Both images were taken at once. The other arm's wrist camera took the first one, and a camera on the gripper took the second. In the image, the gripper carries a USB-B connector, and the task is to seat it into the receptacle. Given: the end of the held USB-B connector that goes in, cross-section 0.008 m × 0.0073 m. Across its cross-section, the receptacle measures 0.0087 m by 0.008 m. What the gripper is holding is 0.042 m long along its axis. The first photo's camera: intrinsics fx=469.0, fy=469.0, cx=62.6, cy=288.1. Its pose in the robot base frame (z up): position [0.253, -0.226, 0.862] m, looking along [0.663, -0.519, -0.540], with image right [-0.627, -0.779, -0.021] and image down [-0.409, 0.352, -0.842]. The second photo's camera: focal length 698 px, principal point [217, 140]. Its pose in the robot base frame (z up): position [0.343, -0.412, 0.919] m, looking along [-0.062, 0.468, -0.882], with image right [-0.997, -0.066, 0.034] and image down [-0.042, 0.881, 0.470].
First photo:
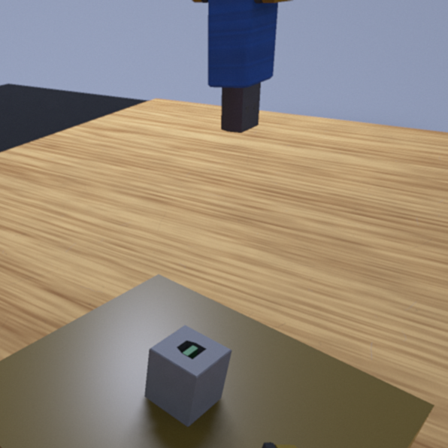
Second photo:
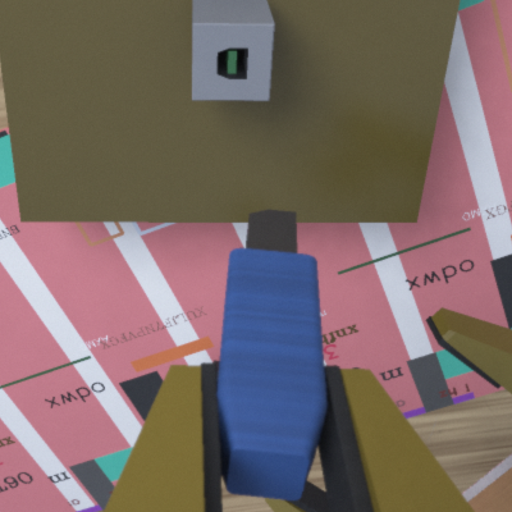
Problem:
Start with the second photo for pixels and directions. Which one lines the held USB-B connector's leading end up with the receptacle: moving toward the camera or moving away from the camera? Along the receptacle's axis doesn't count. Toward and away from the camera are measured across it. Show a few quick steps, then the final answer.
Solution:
The second photo: tip at [270, 228], receptacle at [232, 63]
The first photo: tip at [238, 128], receptacle at [190, 348]
Let g be the gap along the axis, d the offset away from the second photo's camera, and s the offset to the right in the second photo
s ≈ 2.3 mm
In the second photo it looks 26.9 mm out along the axis: 0.37 g + 0.93 d - 0.02 s = 26.9
In the first photo it looks 62.8 mm out along the axis: 0.78 g - 0.59 d - 0.21 s = 62.8
Solving: g = 79.2 mm, d = -2.5 mm
=> away

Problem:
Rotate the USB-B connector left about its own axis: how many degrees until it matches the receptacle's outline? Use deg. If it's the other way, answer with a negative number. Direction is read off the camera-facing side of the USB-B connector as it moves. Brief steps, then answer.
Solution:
Across its tip, its midline runs from [247, 226] to [293, 230]
Matched to the receptacle, that would run from [247, 226] to [293, 229]
So it's rolled about 2° right
=> 2

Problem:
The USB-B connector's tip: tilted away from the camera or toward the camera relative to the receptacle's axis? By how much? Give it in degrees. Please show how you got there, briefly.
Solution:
If it were straight, the USB-B connector would be seen about 36° from end-on
It's seen about 40° from end-on
Its tail end leans 40 - 36 = 4° away from the camera, so its tip points toward the camera
=> toward, 4°

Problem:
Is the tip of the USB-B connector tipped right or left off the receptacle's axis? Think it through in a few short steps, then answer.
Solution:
Tip at [270, 228]
30 mm back along its center line: [268, 384]
If it were straight, that would be at [295, 370]
The difference has a component of 28.8 px left
At about 8.11 px/mm, that's 28.8 / 8.11 = 3.6 mm
Its tail end leans asin(3.6 / 30) = 7° that way, so its tip points right
=> right
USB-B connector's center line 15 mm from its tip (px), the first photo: [240, 70]
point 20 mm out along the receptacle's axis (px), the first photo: [197, 304]
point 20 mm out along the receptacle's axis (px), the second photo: [236, 95]
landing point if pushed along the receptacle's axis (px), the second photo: [239, 51]
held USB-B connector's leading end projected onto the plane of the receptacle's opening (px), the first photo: [199, 347]
